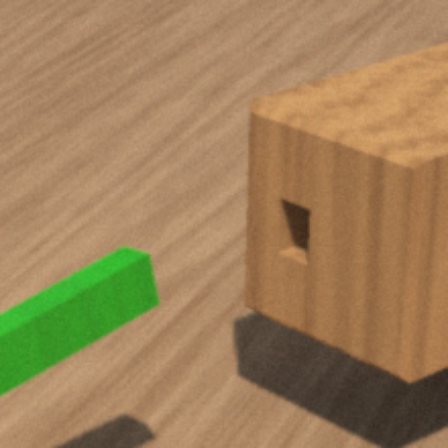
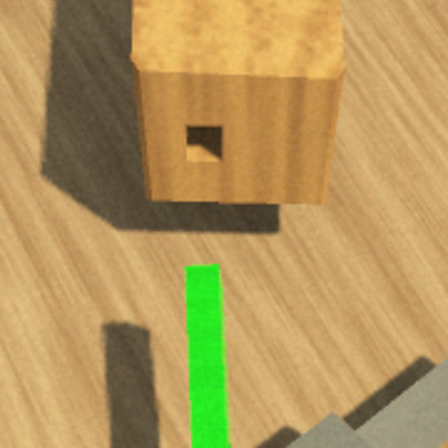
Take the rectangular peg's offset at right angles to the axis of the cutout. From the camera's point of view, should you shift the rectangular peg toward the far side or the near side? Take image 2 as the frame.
The far side
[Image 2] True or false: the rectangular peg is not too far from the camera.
True
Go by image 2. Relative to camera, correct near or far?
Far
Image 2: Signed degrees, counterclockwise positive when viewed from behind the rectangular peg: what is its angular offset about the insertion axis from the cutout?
+6
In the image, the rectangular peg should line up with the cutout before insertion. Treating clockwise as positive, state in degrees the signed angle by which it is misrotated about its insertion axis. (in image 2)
-6°
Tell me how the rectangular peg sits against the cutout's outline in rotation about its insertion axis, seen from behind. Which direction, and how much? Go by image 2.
Counterclockwise, 6 degrees
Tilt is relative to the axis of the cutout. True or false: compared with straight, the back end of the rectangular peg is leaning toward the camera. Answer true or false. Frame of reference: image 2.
false
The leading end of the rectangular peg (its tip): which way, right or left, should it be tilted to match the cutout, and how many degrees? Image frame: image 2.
Right, 2°
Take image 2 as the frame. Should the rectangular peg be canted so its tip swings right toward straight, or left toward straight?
Right
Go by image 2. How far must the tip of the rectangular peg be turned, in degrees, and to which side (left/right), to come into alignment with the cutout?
2 degrees, right
